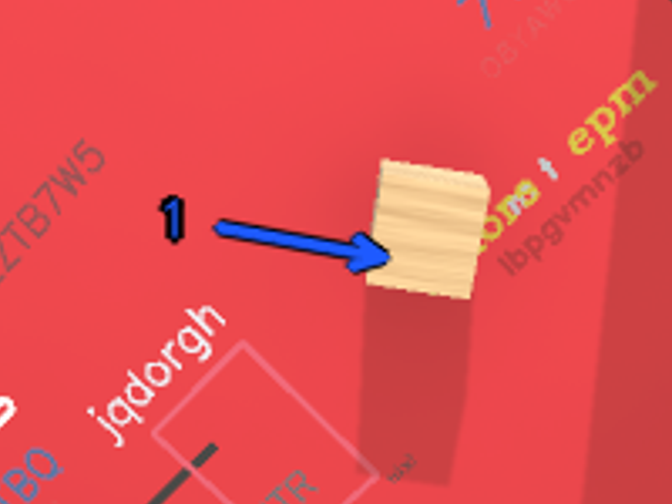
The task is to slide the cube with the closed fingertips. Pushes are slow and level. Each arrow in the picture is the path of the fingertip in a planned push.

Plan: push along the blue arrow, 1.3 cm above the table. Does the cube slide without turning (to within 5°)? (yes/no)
no
